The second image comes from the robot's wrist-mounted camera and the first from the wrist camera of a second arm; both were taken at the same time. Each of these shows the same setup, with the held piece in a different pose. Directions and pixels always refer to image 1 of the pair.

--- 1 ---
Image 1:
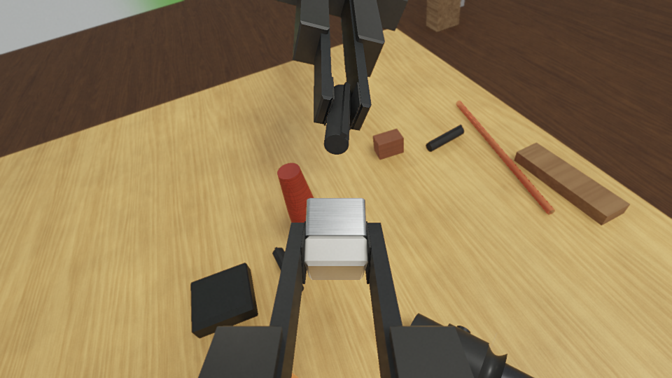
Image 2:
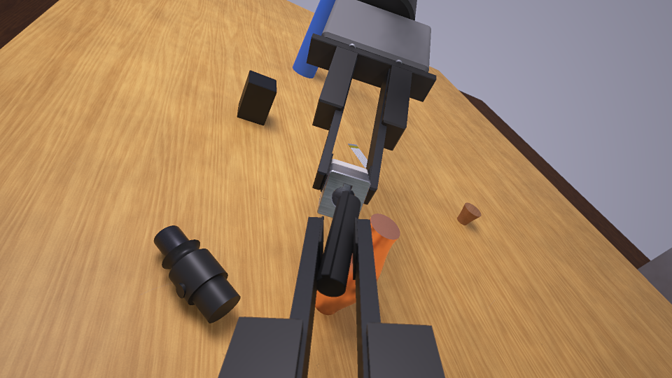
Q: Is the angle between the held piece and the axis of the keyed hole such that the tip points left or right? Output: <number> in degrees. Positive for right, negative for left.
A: -3
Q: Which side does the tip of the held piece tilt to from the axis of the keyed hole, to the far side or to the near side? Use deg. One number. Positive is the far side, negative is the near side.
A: -20
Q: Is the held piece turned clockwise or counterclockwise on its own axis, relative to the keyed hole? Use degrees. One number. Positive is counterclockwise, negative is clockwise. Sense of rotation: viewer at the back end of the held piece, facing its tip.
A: 30
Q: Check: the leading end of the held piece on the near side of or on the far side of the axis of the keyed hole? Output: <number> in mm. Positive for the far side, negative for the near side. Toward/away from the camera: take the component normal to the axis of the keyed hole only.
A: -7.9

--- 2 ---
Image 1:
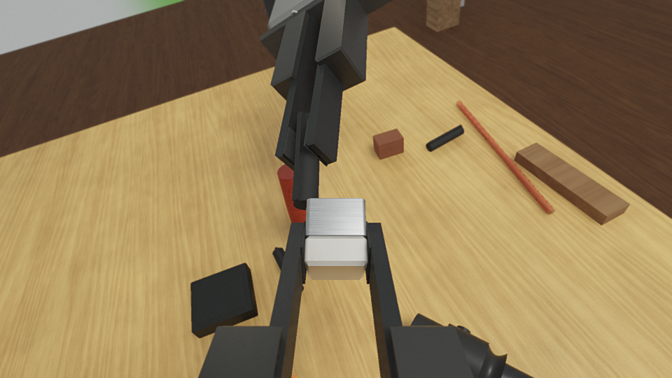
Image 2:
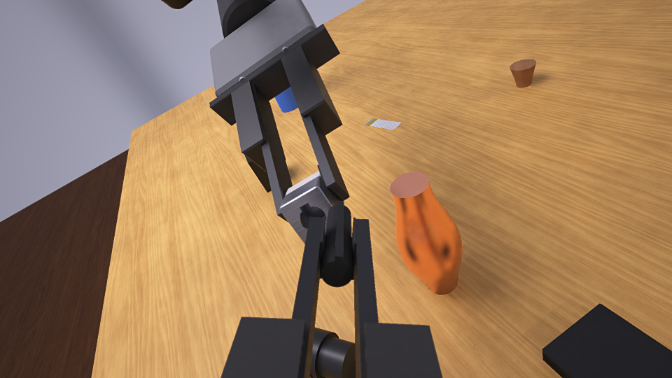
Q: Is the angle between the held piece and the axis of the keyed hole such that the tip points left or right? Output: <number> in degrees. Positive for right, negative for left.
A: 0
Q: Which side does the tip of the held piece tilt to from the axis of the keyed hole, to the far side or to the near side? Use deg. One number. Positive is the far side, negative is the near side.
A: 0
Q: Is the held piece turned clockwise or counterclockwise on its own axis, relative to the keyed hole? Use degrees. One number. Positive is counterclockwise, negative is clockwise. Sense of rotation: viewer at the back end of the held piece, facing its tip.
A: -38
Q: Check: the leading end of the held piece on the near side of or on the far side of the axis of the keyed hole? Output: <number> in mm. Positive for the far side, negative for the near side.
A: 3.6

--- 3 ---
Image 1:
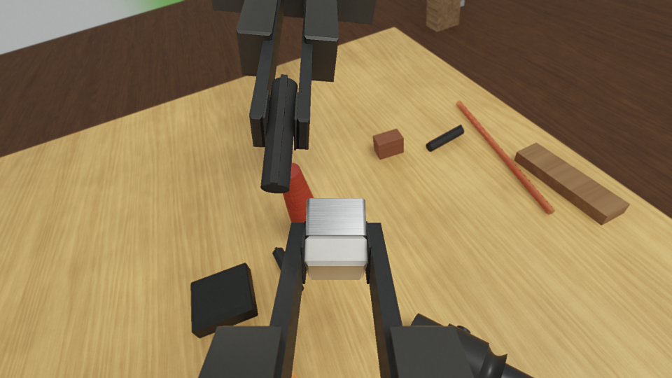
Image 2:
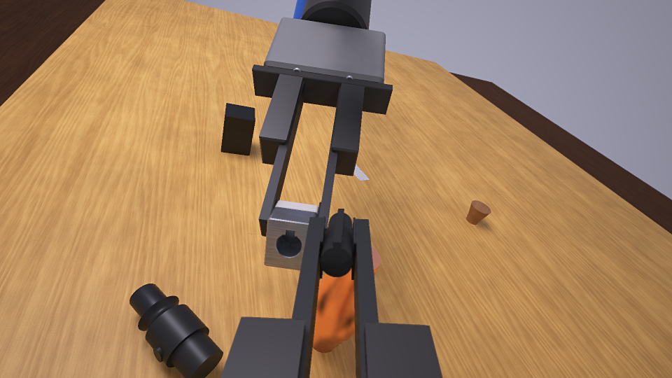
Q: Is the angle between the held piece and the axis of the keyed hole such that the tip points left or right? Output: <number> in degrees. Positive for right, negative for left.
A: -1
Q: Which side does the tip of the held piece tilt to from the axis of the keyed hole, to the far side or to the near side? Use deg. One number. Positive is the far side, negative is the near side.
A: 8
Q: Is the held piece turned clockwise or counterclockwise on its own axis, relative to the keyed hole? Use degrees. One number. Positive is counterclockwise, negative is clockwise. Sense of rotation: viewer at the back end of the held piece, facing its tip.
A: 6
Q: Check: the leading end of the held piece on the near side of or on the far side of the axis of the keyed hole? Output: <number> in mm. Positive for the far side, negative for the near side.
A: -13.0

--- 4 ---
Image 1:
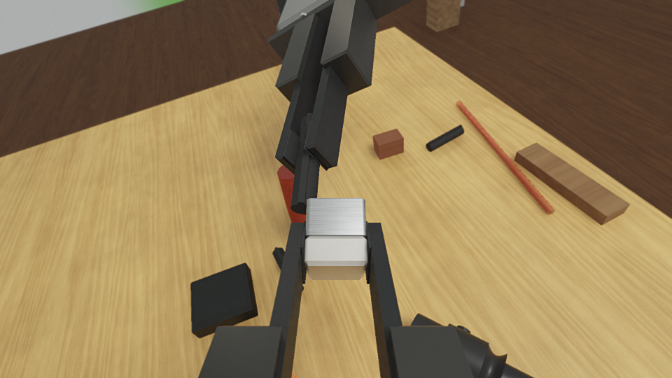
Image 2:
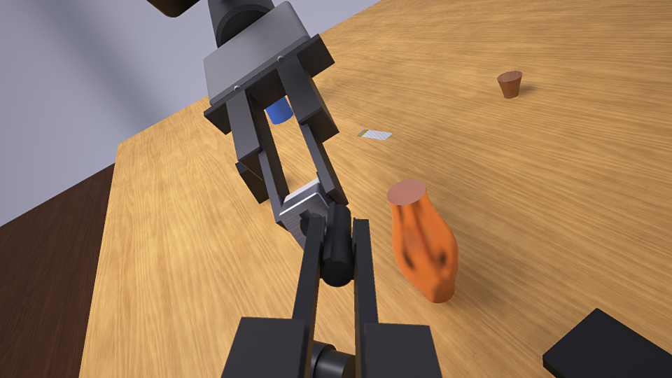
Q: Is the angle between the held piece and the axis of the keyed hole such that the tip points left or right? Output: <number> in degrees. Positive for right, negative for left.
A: -3
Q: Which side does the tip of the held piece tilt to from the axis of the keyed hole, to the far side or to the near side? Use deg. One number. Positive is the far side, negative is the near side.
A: -1
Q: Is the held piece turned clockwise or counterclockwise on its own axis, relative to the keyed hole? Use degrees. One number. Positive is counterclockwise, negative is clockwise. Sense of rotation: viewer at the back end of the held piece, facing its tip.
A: -3
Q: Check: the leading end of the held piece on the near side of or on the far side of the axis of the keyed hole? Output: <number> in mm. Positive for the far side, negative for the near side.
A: 2.0

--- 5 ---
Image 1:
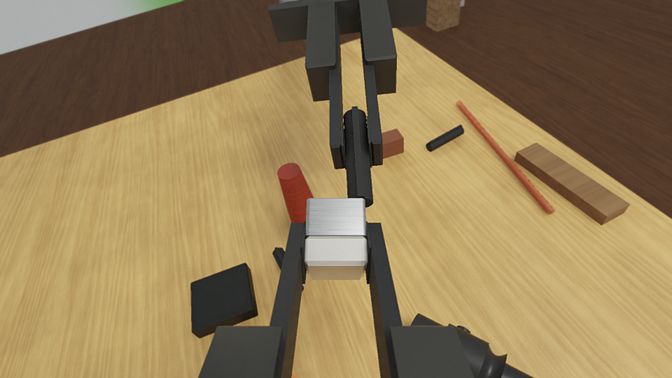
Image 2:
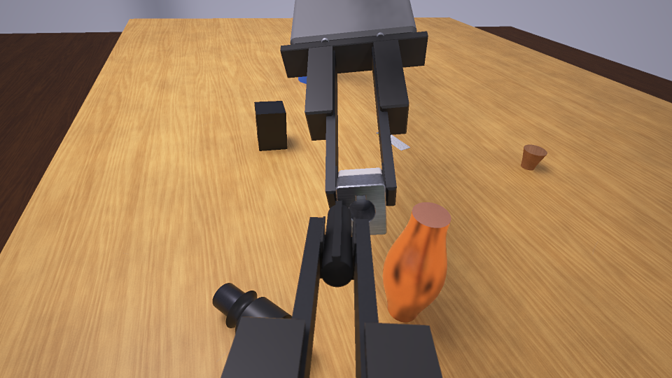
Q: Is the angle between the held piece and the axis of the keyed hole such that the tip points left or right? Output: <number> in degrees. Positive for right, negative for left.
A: 2
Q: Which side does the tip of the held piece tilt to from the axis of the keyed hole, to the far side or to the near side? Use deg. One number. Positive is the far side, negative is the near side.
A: 0
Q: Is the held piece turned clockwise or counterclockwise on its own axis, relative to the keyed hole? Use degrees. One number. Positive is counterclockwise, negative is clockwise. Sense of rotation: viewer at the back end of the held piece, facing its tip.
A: -3

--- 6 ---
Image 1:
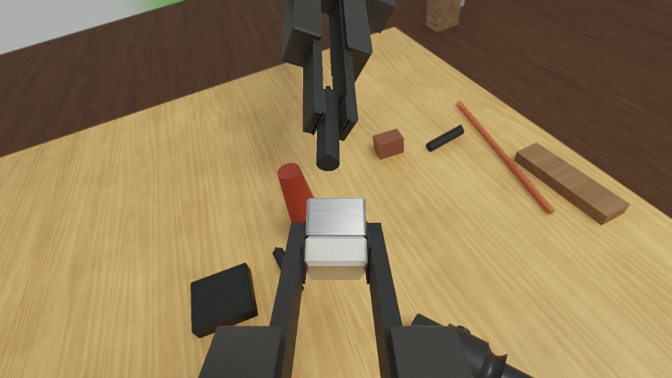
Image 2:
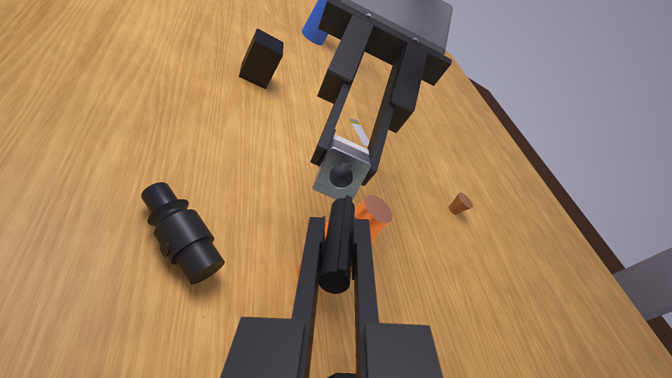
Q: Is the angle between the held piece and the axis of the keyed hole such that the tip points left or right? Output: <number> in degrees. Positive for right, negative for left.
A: 1
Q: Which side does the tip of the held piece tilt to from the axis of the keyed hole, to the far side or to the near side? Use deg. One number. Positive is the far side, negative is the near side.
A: -7
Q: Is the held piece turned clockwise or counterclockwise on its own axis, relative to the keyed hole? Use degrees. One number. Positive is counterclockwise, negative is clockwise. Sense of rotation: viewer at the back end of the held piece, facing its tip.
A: 1
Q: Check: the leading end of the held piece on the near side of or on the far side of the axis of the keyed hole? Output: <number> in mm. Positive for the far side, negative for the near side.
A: 3.6
